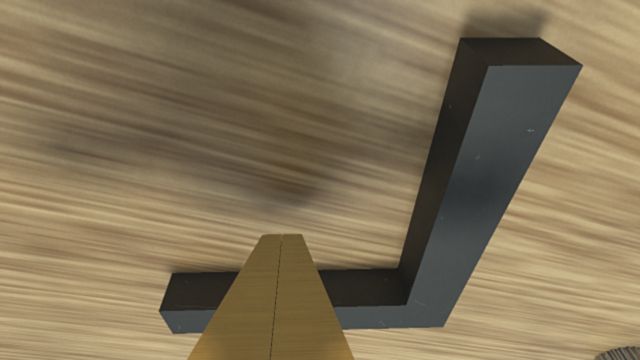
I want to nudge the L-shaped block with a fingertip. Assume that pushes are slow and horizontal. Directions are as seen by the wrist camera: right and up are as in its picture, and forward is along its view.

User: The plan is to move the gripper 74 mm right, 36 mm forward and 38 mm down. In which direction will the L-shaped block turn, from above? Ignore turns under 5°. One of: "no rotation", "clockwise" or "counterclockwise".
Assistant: no rotation

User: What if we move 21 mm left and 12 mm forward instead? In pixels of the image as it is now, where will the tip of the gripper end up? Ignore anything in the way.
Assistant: [230, 231]

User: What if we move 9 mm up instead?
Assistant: [282, 210]
